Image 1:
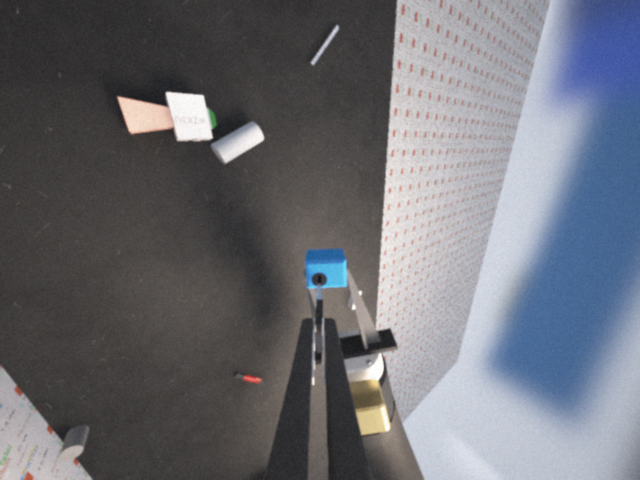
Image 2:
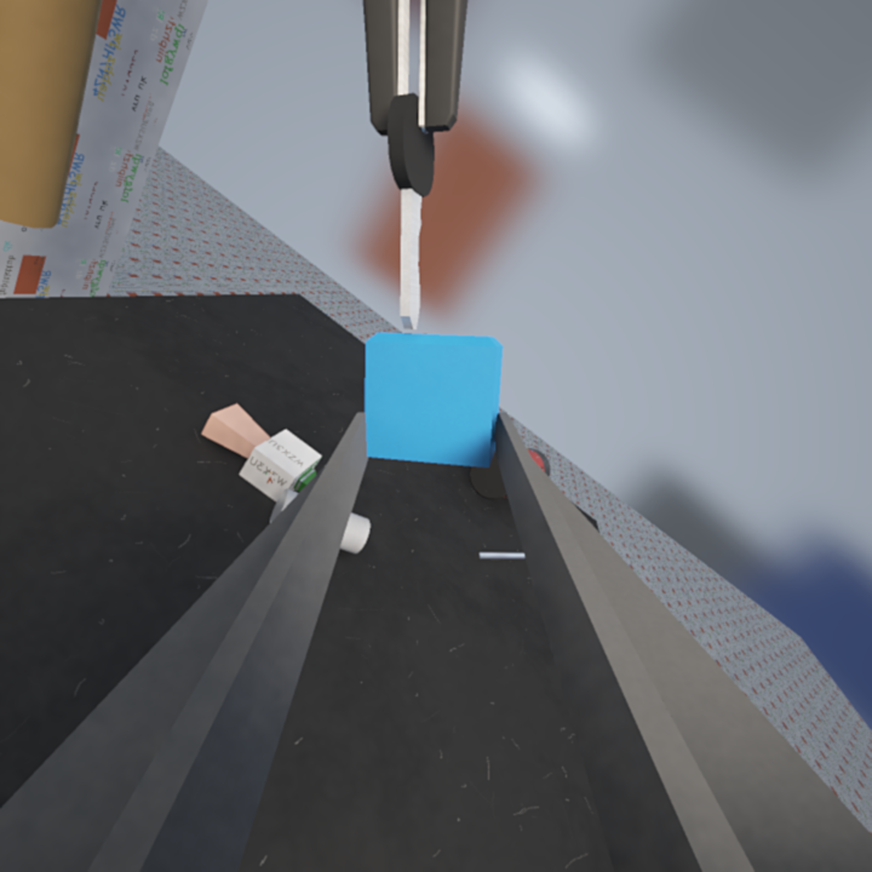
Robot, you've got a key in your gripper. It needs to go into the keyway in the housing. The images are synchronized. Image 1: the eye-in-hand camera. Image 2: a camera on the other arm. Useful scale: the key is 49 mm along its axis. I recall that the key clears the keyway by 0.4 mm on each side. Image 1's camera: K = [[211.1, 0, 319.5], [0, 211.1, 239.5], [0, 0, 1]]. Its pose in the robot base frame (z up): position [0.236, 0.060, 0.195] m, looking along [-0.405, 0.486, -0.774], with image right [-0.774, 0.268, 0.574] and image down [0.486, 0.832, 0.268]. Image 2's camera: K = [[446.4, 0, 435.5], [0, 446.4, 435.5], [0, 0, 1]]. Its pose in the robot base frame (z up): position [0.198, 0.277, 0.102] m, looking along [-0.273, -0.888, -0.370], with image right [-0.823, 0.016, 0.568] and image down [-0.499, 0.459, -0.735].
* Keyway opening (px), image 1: (319, 279)
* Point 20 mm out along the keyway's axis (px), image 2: (417, 250)
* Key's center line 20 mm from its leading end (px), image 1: (318, 298)
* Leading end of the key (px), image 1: (318, 284)
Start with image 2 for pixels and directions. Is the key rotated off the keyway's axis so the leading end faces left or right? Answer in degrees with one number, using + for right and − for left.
0
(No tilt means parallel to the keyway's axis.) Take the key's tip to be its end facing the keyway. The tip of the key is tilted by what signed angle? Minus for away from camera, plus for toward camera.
-2°
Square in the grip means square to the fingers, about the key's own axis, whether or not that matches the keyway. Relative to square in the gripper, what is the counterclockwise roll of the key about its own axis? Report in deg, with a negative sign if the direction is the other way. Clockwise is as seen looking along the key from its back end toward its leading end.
-5
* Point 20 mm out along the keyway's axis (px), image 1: (319, 292)
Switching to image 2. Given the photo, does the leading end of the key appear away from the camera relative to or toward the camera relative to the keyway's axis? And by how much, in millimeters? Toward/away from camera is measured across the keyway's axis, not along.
Toward, 3.3 mm
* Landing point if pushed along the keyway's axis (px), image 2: (410, 333)
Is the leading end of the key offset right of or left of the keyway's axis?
Left
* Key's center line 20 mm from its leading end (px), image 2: (411, 241)
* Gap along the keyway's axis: 1.1 mm
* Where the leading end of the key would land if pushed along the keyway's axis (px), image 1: (318, 283)
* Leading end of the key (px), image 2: (410, 329)
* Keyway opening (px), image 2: (415, 334)
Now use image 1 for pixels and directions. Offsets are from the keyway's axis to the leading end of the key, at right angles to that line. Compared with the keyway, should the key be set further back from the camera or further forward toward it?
Further forward
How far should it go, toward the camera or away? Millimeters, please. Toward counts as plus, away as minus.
+3.5 mm
